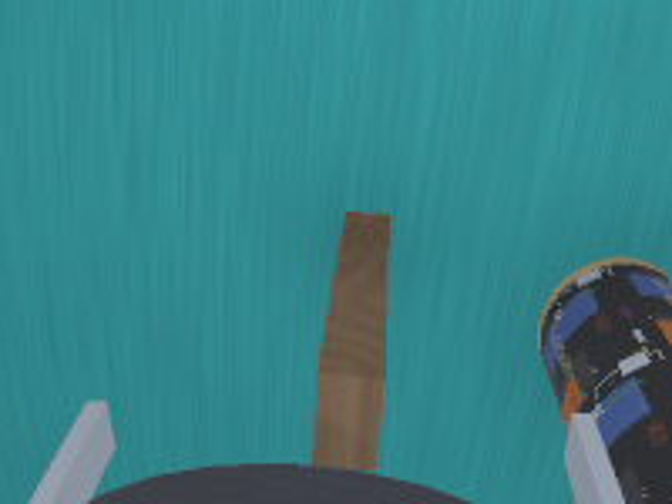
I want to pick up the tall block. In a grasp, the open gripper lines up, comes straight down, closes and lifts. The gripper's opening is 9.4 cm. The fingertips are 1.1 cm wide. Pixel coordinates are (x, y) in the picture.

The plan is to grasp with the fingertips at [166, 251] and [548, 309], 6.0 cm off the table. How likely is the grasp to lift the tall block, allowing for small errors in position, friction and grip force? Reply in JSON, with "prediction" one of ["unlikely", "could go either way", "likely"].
{"prediction": "could go either way"}
